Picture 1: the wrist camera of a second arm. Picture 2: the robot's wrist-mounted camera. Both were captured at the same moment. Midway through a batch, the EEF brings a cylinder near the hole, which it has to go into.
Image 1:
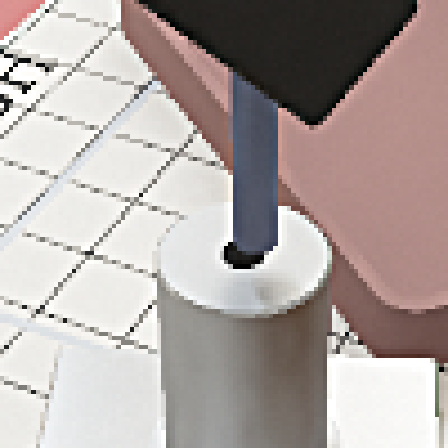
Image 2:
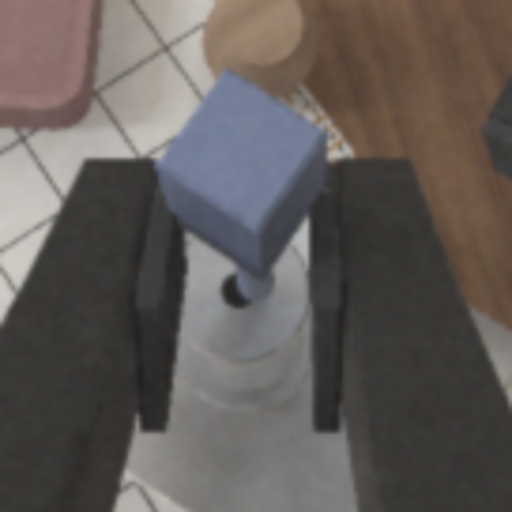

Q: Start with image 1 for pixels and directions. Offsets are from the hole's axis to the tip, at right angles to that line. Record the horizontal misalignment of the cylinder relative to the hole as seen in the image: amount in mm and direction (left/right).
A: 1 mm right
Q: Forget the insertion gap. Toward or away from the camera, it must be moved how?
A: Away from the camera
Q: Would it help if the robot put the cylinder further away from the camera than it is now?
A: Yes
